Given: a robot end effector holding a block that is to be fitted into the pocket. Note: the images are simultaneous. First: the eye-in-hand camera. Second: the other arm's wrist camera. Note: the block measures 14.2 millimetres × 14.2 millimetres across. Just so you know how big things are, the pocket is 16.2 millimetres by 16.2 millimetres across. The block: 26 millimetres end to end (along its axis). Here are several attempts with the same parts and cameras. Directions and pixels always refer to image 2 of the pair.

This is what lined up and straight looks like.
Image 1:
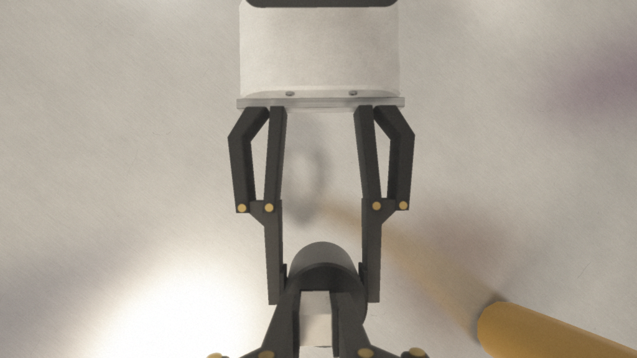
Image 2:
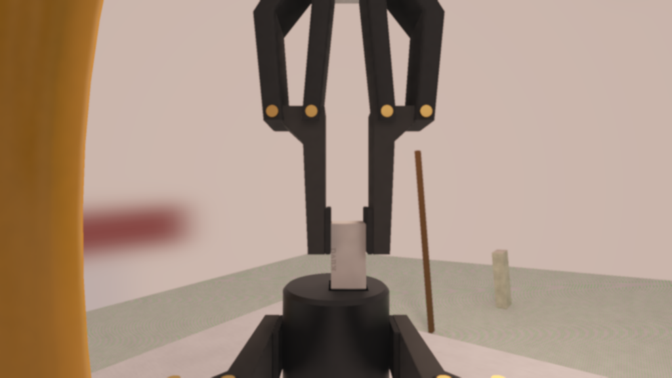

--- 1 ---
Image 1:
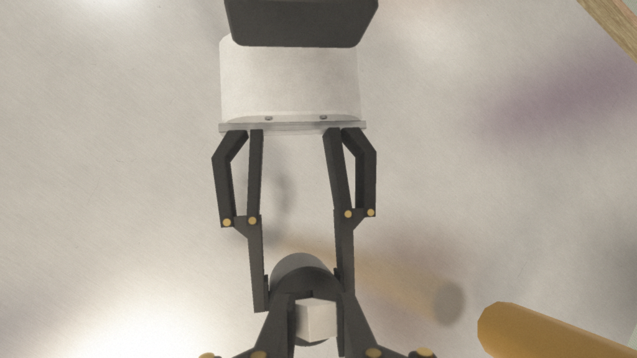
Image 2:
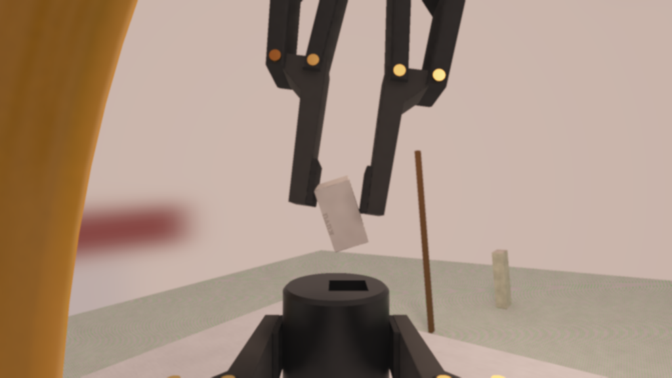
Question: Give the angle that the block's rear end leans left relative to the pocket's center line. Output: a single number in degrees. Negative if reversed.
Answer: 17.5
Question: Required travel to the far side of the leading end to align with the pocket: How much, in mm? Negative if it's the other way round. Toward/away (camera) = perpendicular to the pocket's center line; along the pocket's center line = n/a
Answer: 1.9
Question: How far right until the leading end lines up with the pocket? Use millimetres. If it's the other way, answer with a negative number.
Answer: -1.5
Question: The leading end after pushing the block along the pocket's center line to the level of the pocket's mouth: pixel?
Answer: [351, 286]
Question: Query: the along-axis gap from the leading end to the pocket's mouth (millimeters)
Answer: 18.8

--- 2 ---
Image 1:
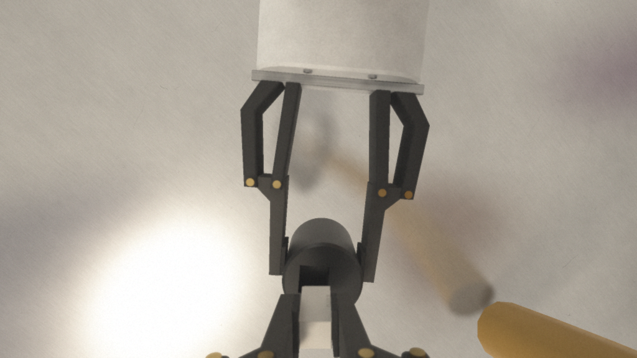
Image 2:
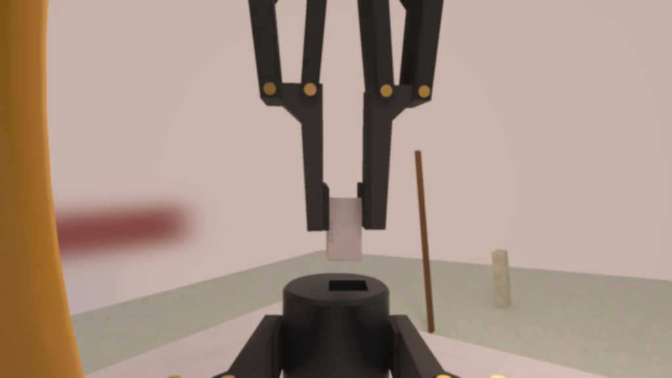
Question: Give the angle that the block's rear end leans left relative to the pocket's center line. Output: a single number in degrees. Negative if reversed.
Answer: -0.2
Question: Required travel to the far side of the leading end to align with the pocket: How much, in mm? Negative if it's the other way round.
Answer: -4.5
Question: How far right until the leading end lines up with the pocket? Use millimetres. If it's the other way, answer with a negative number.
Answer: 2.0
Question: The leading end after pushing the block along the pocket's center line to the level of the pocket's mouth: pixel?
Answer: [343, 282]
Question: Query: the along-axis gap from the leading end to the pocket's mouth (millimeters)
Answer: 10.3

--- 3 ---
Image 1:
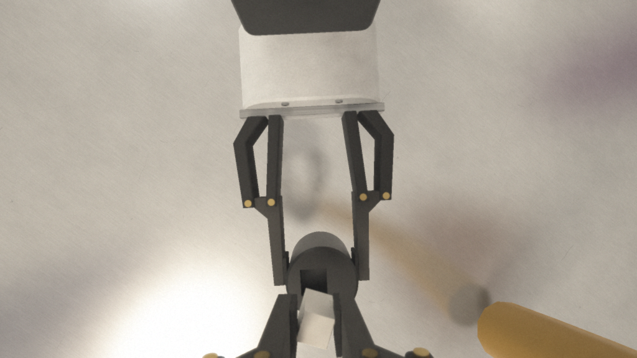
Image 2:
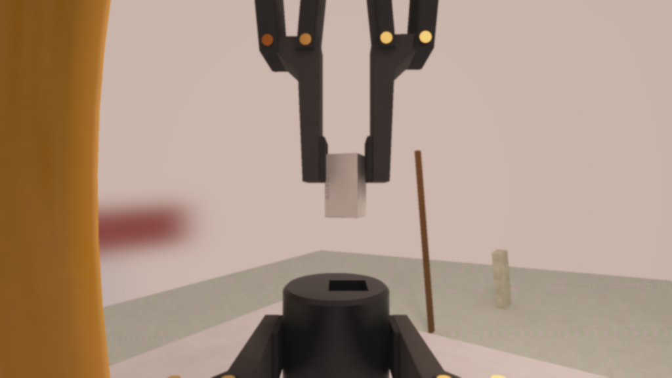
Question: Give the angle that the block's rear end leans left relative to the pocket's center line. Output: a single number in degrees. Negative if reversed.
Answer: 0.0
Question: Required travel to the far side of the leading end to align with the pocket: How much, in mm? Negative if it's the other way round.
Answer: -1.5
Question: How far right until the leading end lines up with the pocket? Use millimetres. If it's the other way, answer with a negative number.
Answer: 0.7
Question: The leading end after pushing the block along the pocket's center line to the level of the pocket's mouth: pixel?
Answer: [346, 284]
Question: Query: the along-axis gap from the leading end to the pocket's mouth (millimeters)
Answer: 29.1

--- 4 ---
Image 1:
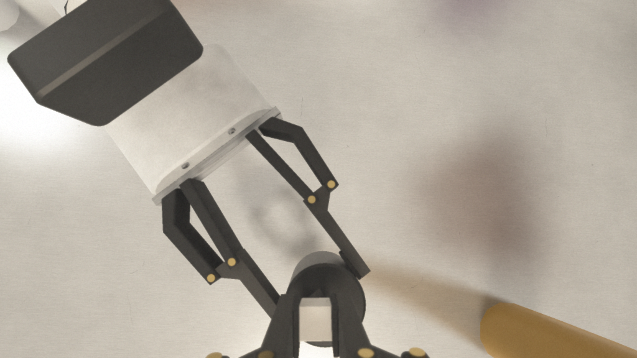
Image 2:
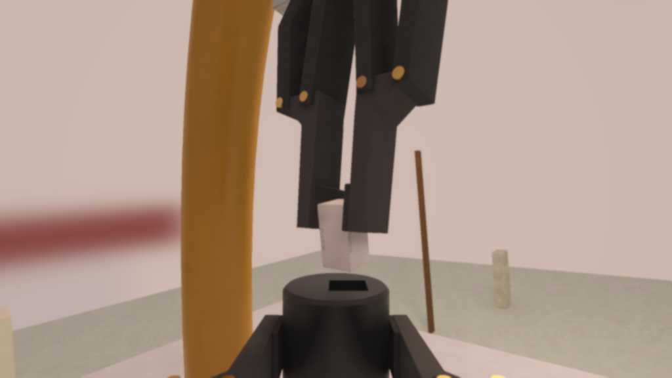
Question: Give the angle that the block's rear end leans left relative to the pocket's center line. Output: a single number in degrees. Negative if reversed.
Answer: 4.5
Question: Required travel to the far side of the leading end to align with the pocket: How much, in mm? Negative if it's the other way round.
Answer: 1.6
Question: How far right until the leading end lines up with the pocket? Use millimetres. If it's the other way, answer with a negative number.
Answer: 0.6
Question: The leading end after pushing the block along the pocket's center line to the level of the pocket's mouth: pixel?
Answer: [346, 286]
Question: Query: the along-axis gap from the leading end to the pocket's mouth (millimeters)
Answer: 9.4
